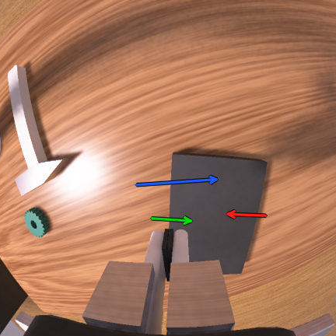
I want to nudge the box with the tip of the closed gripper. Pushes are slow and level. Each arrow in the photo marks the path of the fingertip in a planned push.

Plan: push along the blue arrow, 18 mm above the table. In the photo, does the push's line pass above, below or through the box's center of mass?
Above it

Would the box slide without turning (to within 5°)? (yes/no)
no
